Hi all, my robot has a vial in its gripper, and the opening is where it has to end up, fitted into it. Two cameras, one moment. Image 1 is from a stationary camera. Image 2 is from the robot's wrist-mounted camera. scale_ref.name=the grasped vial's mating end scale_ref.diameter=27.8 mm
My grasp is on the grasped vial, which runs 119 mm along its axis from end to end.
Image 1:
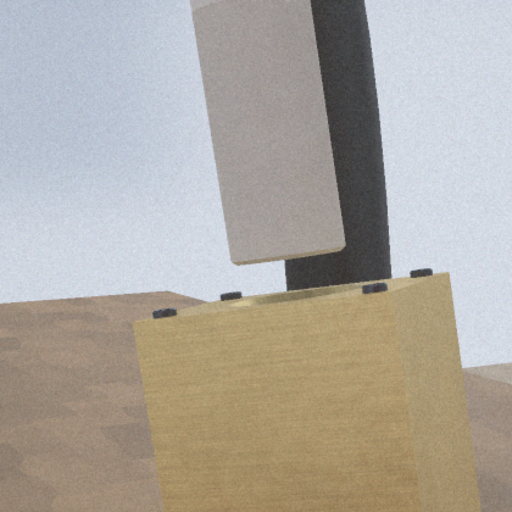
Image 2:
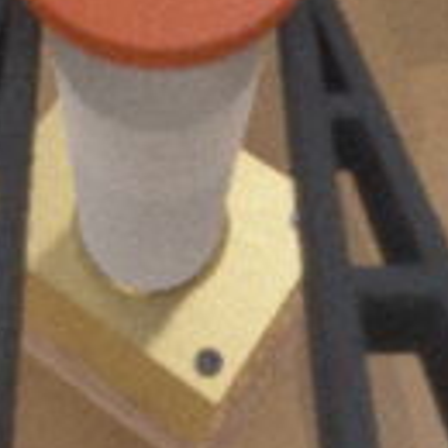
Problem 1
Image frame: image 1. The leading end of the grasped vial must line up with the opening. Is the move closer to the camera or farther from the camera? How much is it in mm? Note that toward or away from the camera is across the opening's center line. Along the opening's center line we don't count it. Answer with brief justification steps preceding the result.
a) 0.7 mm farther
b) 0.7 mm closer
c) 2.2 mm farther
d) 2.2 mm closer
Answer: Image 1: leading end at (289, 257), opening at (296, 295)
Image 2: leading end at (150, 221), opening at (150, 223)
Let g be the gap along the axis, d the offset away from image 1's camera, and s the offset to the right in image 1
s ≈ -0.4 mm
In image 1 it looks 9.2 mm out along the axis: 1.0 g + 0.06 d = 9.2
In image 2 it looks 0.4 mm out along the axis: 0.28 g - 0.95 d + 0.16 s = 0.4
Solving: g = 9.1 mm, d = 2.2 mm
Answer: d
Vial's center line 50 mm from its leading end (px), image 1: (257, 46)
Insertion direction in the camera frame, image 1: [0.14, 0.98, 0.13]
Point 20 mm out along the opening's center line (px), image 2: (151, 193)
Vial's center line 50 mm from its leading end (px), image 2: (153, 133)
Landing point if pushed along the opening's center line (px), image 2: (150, 234)
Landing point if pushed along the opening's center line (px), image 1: (294, 295)
